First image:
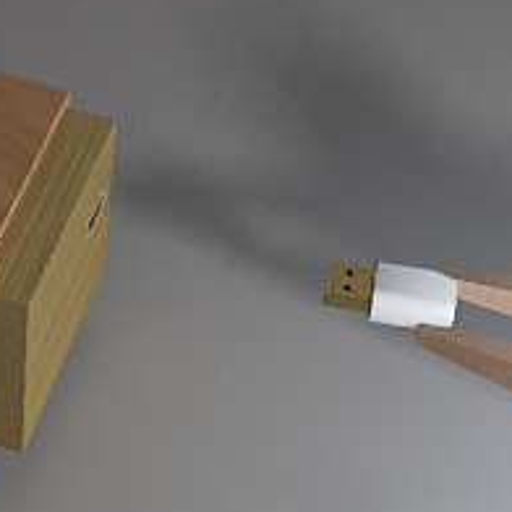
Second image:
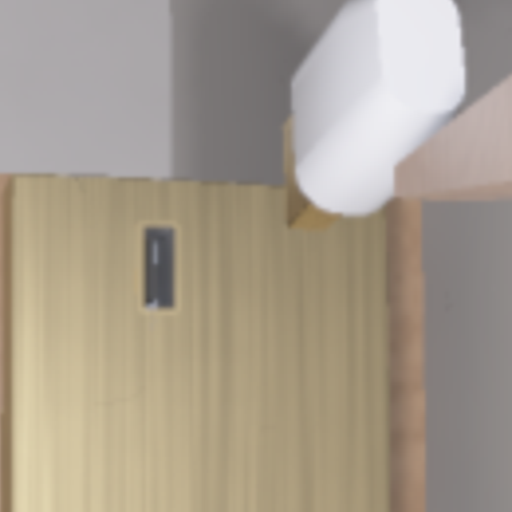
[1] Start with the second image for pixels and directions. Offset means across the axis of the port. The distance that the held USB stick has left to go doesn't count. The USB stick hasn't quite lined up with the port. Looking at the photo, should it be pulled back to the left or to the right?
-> It should be pulled back to the left.
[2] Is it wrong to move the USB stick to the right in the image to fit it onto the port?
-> Yes
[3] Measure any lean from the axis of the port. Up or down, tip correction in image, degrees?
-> Up 8°
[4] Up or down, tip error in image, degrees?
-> Down 8°
